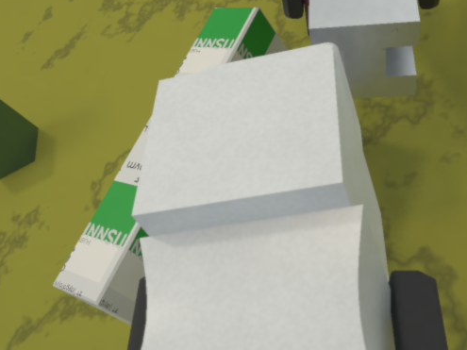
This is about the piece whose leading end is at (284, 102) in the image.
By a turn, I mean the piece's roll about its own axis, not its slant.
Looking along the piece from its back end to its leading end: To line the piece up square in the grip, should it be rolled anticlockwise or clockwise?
Clockwise
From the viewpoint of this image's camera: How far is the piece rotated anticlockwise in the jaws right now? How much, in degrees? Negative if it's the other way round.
15
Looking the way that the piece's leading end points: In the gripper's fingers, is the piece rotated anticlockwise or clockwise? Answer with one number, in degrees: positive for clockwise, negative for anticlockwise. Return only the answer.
-15
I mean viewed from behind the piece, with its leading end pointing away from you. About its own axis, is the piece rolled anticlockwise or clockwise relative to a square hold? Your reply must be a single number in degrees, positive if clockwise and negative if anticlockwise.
-15
